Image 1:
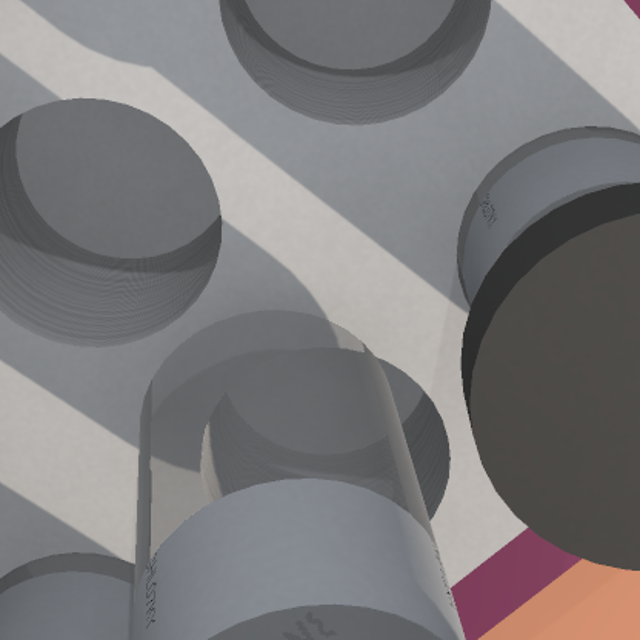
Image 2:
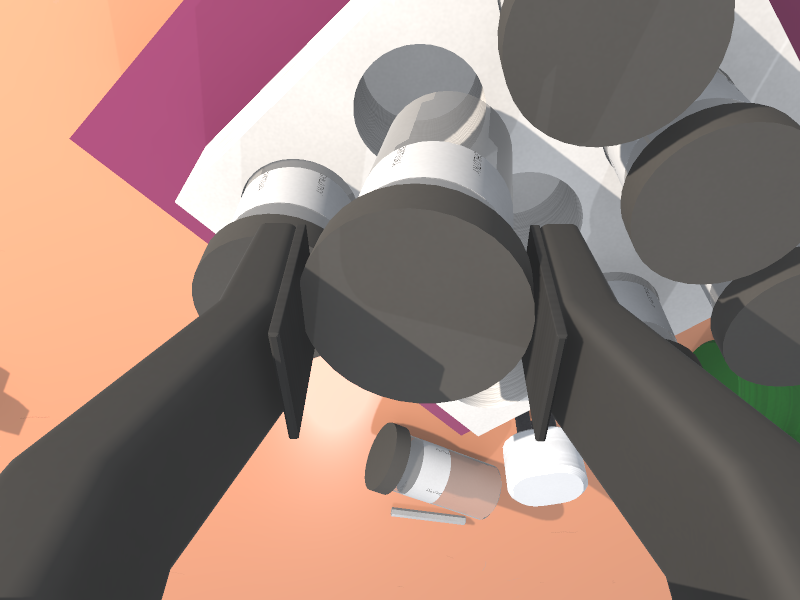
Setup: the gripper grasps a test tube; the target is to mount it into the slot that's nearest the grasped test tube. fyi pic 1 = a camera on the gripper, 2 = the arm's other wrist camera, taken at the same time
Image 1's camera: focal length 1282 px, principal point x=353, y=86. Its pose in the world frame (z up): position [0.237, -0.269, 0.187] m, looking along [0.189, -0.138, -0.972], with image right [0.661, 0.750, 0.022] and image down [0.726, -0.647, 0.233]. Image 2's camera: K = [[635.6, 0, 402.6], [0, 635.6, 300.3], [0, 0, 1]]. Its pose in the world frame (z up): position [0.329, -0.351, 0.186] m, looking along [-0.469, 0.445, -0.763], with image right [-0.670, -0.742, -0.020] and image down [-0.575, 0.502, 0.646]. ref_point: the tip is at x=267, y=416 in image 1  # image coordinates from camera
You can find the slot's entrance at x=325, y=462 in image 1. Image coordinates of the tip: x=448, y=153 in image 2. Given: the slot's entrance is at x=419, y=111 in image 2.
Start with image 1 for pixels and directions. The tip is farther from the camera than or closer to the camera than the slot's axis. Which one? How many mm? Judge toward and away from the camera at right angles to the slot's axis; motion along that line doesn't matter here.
closer, 7 mm
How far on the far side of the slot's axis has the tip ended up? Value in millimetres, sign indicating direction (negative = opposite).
-7
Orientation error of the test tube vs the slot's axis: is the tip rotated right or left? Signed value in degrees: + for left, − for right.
7
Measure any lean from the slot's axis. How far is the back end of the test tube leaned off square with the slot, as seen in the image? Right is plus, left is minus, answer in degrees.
7°
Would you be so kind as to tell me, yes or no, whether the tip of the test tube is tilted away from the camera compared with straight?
No
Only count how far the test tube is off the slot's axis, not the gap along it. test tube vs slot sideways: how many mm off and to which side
6 mm, left
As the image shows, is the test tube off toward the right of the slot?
No
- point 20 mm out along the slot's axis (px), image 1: x=325, y=577
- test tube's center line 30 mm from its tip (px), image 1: x=295, y=631
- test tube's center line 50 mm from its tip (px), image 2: x=419, y=287
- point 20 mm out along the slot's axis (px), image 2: x=419, y=159
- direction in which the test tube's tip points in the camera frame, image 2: [0.14, -0.56, 0.82]
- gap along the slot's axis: 4 mm
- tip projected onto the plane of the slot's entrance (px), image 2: x=447, y=145
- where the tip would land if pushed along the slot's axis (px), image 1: x=269, y=400
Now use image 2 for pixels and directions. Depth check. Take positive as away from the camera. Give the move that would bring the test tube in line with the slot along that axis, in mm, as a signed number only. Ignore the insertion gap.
-8
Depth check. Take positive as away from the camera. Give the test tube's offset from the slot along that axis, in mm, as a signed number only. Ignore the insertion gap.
+8
